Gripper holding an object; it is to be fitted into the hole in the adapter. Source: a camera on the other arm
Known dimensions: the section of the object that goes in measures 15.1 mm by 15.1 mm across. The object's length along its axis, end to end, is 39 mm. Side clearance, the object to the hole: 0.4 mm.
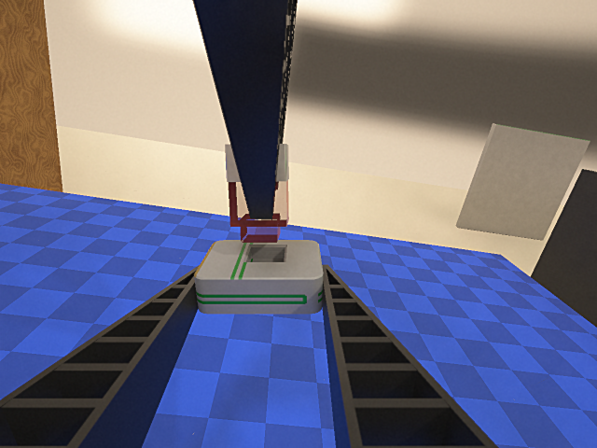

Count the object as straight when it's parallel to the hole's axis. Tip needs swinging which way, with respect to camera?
Away from the camera.

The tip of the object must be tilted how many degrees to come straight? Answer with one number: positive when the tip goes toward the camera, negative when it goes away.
-9°

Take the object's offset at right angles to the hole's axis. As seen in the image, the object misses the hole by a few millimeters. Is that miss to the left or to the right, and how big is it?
To the left, 1.8 mm
